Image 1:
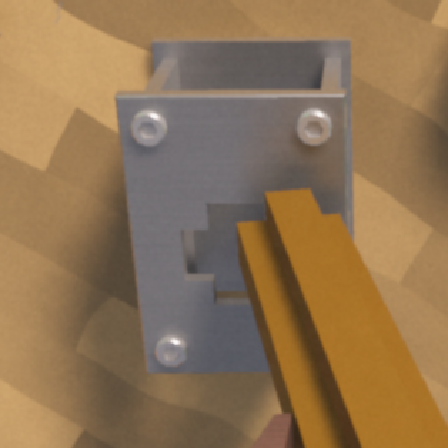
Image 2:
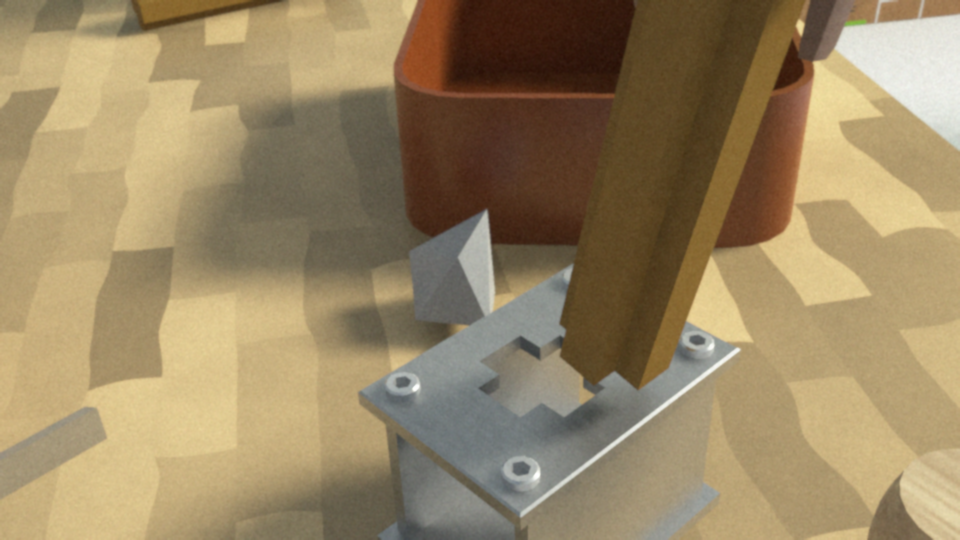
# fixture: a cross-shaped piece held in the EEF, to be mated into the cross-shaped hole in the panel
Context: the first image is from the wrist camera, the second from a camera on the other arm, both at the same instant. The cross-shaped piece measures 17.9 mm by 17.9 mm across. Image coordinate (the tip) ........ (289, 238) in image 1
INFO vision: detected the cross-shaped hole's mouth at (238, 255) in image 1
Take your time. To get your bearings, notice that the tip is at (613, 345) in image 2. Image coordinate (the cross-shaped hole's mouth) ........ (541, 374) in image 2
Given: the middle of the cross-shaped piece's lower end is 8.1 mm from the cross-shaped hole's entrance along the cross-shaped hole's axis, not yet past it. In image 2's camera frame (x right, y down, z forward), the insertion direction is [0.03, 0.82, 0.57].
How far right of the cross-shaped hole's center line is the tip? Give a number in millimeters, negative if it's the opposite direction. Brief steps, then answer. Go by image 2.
Tip at (613, 345), cross-shaped hole at (541, 374)
Gap along the axis ≈ 8.1 mm
Pushed straight in, it lands at (611, 382)
Its miss has a component of 70.2 px right
Scale that way ≈ 5.86 px/mm
Offset = 70.2 / 5.86 = 12.0 mm
Final answer: 12.0

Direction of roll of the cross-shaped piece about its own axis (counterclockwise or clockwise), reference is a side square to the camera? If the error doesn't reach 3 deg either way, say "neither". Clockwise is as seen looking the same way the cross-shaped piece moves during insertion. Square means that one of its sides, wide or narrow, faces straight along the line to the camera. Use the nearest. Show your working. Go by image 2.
Across its tip, its midline runs from (574, 313) to (653, 379)
Square to the camera, that would run from (561, 329) to (665, 362)
So it's rolled about 30° clockwise
Final answer: clockwise

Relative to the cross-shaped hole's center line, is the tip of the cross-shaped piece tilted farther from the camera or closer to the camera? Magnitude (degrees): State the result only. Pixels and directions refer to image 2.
9 deg farther

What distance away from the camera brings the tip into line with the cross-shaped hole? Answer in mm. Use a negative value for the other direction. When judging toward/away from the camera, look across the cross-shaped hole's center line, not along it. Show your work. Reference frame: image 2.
Image 2: tip at (613, 345), cross-shaped hole at (541, 374)
Image 1: tip at (289, 238), cross-shaped hole at (238, 255)
Let g be the gap along the axis, d the offset away from image 2's camera, and s the offset to the right in image 2
s ≈ 12.0 mm
In image 2 it looks 4.7 mm out along the axis: 0.76 g + 0.65 d - 0.03 s = 4.7
In image 1 it looks 7.7 mm across the axis (right is positive): -0.85 d + 0.53 s = 7.7
Solving: g = 8.0 mm, d = -1.6 mm
Final answer: 1.6

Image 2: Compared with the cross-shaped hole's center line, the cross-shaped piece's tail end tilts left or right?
right

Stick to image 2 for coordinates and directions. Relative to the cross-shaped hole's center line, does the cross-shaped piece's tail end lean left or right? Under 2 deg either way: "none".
right
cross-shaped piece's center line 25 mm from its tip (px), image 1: (314, 302)
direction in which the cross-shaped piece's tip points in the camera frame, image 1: [-0.22, -0.47, 0.85]
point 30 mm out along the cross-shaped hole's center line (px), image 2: (541, 227)
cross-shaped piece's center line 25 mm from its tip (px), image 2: (646, 235)
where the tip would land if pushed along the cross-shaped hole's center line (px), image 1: (292, 220)
